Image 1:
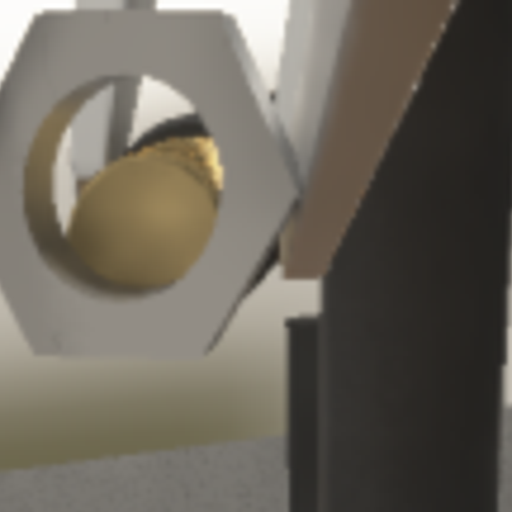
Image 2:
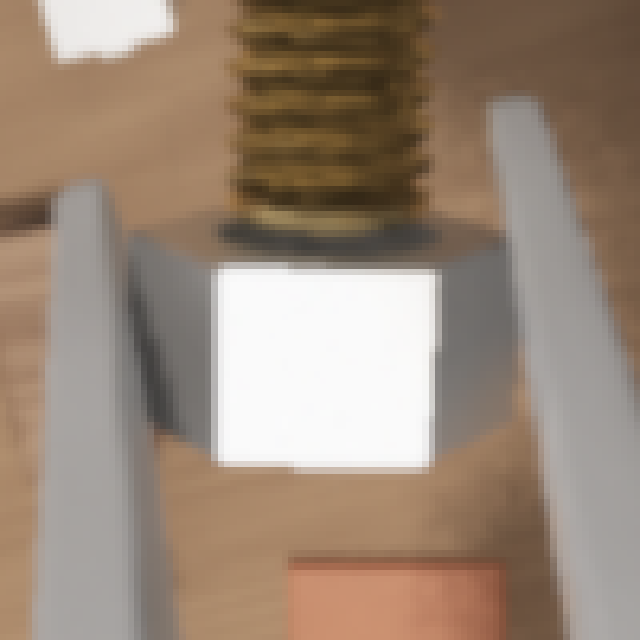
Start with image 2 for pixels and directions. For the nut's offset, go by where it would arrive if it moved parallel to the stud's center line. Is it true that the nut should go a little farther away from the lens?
Yes
